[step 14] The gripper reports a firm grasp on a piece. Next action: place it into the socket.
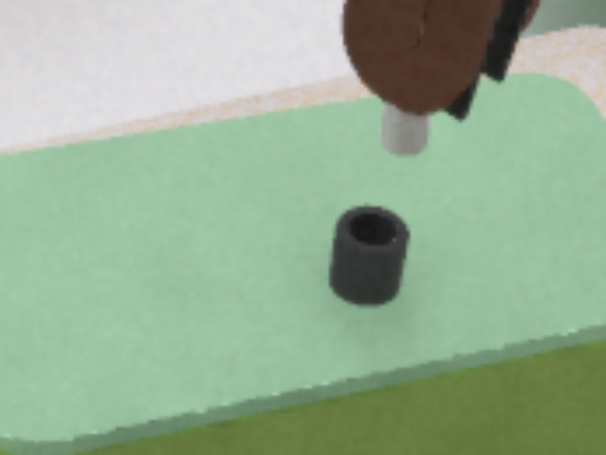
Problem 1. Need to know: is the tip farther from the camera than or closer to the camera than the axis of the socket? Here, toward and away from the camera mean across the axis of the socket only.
Closer

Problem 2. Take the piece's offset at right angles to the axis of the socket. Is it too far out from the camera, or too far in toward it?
Too far in toward the camera, 1.1 mm.
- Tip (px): [403, 141]
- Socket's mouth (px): [372, 228]
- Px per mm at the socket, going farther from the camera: 5.2
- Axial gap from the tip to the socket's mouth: 14.0 mm
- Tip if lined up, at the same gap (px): [388, 132]
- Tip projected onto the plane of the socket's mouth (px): [386, 236]
